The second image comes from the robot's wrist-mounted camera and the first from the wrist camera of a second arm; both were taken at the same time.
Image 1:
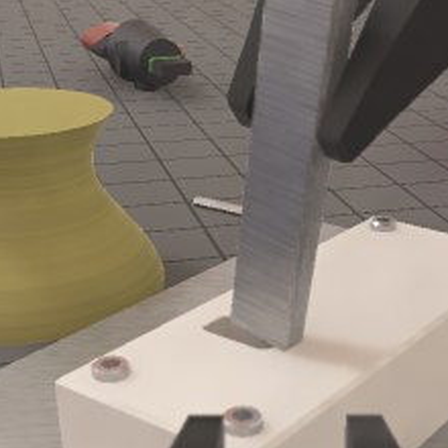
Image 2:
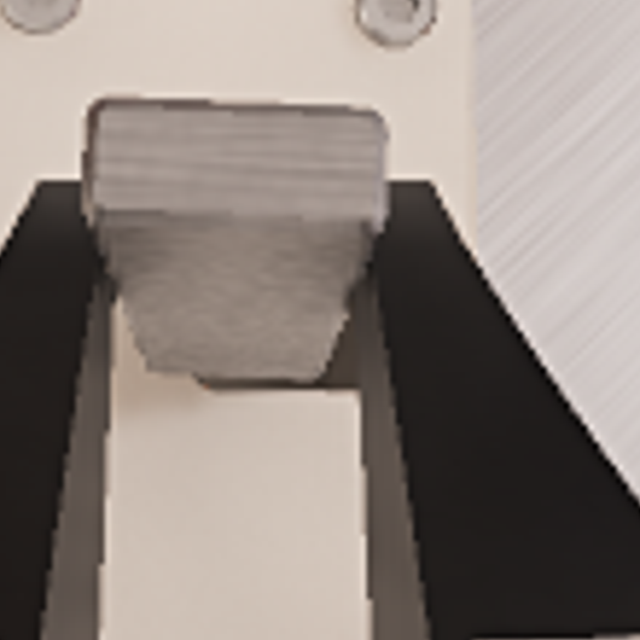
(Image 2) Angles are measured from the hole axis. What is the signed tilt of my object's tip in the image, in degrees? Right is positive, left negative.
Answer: 8°
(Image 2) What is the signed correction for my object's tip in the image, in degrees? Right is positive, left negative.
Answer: -8°
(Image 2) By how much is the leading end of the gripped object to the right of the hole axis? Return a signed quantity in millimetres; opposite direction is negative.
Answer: -3.8
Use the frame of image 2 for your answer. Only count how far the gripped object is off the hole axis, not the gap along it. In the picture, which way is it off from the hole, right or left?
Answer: left
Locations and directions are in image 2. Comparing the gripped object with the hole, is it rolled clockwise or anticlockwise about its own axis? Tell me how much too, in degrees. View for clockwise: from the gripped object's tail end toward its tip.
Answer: 2° clockwise
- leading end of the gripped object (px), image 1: (265, 333)
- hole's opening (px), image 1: (244, 331)
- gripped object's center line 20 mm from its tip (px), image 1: (282, 209)
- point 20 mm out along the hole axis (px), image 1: (243, 204)
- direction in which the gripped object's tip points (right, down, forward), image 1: [-0.13, 0.82, 0.56]
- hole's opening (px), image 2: (293, 339)
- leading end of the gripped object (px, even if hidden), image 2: (234, 339)
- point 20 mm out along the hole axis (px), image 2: (357, 294)
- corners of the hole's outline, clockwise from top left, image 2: (192, 286), (392, 290), (393, 391), (191, 389)
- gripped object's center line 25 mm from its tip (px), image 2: (234, 277)
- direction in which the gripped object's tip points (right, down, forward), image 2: [0.00, 0.23, 0.97]
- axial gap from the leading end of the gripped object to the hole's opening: 0.8 mm
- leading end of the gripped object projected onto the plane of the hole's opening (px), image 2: (233, 340)
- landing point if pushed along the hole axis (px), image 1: (265, 338)
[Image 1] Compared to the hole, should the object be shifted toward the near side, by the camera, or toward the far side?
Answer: Toward the far side, 2.2 mm.
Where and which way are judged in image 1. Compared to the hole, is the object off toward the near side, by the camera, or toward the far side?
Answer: Toward the near side, 2.2 mm.
